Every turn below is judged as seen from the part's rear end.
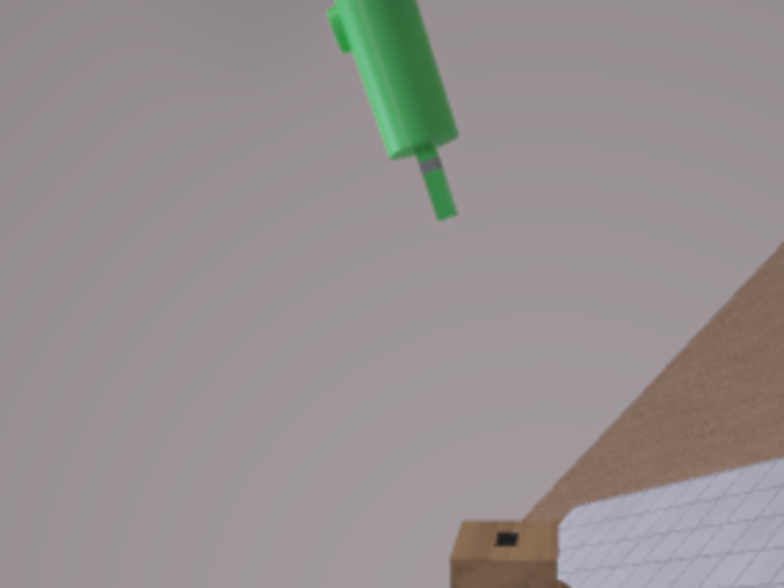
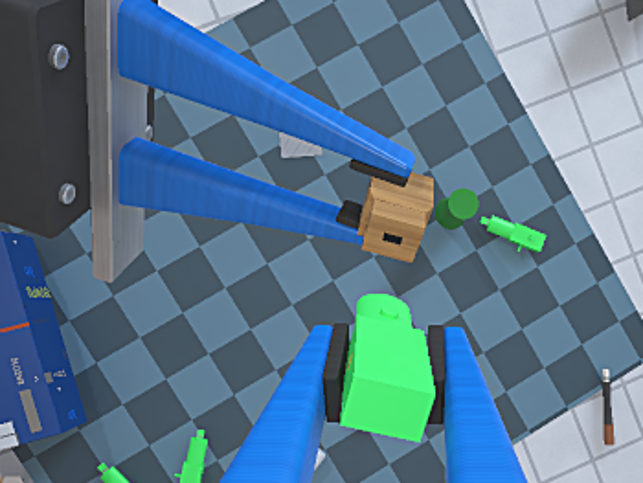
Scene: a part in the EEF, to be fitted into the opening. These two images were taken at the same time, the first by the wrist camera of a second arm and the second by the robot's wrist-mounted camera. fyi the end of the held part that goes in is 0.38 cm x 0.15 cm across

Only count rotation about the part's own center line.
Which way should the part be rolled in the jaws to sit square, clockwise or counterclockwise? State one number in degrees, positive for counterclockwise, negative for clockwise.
16
